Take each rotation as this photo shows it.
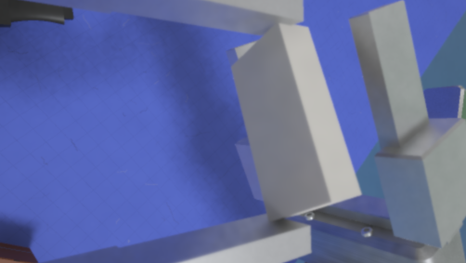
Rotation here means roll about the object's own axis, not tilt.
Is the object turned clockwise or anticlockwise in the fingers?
anticlockwise
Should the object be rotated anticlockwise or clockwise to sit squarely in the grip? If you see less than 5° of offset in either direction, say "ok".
clockwise
